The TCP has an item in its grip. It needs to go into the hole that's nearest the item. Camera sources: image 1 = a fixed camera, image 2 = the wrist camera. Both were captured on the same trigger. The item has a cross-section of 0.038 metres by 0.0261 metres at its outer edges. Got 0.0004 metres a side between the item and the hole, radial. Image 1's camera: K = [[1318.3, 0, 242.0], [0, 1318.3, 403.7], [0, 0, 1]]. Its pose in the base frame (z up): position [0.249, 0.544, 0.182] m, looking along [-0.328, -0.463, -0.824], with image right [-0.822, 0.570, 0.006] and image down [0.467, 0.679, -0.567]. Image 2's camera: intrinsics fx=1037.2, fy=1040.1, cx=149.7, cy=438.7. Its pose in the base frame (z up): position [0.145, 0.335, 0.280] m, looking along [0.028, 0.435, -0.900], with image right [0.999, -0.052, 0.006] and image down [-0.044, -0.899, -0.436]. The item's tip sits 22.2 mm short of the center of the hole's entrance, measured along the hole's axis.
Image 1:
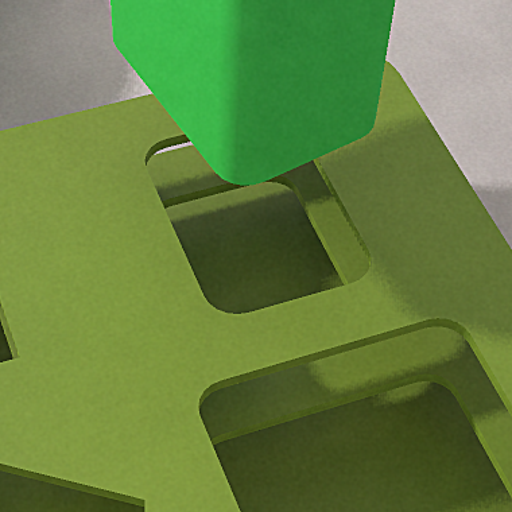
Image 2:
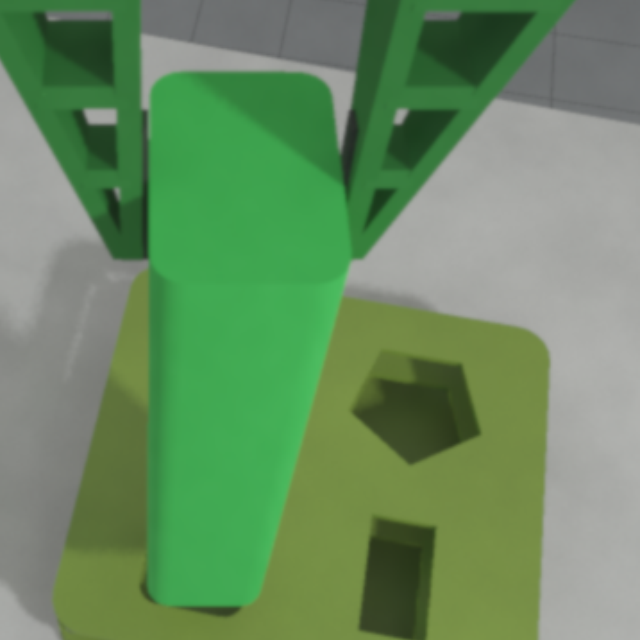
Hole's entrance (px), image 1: (254, 208)
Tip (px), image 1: (241, 75)
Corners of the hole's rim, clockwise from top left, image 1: (136, 146), (289, 107), (382, 274), (215, 321)
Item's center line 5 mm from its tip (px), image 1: (242, 49)
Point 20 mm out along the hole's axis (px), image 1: (256, 113)
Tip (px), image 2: (202, 528)
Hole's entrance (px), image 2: (201, 538)
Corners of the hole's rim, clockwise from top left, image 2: (165, 462), (264, 480), (240, 621), (135, 599)
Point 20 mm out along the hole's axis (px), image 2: (205, 509)
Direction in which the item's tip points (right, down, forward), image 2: [0.00, 0.48, 0.88]
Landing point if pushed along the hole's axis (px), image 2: (198, 560)
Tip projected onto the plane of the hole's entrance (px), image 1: (240, 182)
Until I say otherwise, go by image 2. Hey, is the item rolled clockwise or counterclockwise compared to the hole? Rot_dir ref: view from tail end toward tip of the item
Counterclockwise
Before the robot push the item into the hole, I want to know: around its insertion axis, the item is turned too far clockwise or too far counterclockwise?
Too far counterclockwise
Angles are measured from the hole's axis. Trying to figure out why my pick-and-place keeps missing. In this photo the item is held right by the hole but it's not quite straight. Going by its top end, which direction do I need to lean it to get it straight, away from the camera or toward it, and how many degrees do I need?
Toward the camera, 3°
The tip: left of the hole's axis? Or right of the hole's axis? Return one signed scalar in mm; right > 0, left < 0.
0
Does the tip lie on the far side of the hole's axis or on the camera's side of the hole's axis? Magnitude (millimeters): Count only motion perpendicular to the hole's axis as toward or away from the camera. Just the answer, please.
Camera's side, 6 mm
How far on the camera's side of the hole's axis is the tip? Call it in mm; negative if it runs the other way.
6
